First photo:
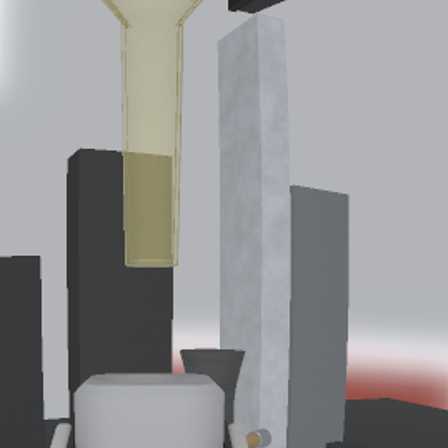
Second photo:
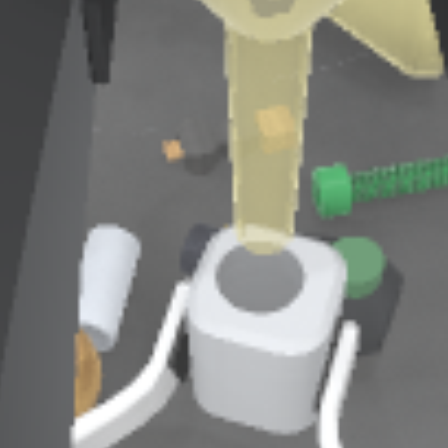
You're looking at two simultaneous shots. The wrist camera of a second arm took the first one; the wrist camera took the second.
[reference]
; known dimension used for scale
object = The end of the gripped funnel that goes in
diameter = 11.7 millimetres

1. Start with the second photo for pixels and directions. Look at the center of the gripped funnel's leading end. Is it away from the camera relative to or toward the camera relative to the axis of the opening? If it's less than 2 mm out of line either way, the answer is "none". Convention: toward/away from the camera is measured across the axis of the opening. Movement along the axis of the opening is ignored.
Toward
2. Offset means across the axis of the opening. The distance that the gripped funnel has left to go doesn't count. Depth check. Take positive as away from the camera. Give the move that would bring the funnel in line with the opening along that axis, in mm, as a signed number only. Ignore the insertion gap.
+4.9
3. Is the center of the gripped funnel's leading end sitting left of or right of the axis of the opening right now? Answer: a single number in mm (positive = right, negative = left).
0.6
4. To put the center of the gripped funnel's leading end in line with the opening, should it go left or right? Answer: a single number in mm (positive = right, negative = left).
-0.6
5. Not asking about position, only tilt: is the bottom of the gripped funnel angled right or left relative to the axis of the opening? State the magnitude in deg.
0°
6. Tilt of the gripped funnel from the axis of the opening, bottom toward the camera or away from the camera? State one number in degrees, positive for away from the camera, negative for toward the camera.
0
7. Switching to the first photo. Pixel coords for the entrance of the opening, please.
[141, 378]
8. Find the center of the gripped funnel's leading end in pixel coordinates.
[151, 265]
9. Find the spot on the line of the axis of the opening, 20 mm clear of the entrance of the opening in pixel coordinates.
[141, 270]
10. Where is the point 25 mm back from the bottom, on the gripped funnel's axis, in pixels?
[151, 130]
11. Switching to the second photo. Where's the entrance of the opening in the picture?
[260, 276]
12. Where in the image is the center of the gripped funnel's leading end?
[264, 231]
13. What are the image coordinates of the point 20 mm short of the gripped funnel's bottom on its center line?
[266, 151]
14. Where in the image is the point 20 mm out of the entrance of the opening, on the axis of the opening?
[261, 210]
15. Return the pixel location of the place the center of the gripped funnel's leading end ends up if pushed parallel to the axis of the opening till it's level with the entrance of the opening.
[263, 299]
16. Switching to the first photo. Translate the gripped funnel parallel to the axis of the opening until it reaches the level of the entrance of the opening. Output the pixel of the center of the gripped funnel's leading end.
[151, 381]
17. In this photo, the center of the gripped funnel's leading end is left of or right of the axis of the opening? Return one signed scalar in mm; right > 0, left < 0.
1.9
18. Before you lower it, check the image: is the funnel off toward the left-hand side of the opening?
No
